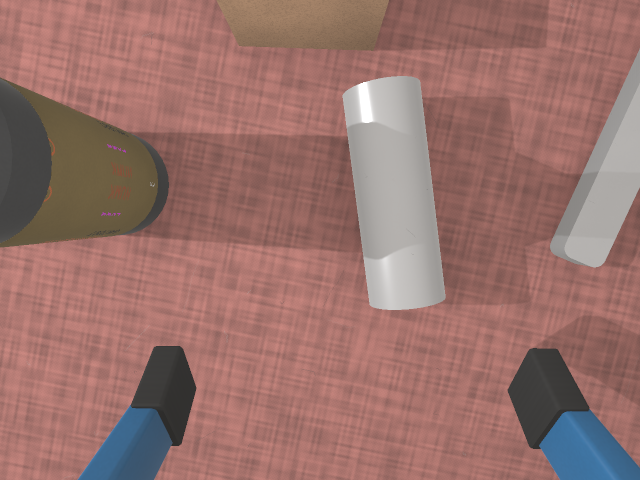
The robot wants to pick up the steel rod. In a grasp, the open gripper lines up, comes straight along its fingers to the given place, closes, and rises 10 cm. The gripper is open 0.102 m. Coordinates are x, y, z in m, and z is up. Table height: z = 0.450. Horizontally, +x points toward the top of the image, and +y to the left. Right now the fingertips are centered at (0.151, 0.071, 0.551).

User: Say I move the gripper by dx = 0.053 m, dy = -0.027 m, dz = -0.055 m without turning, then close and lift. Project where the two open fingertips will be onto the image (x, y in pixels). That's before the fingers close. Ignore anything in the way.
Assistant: (290, 202) and (521, 203)

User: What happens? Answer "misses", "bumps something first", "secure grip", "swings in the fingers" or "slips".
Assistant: misses

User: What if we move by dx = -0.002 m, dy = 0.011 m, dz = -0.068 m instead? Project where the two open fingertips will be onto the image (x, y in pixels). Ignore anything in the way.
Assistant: (214, 318) and (426, 319)

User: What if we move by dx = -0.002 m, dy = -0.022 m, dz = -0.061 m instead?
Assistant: (280, 321) and (500, 322)

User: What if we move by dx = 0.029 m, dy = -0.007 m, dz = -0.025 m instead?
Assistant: (230, 266) and (506, 267)
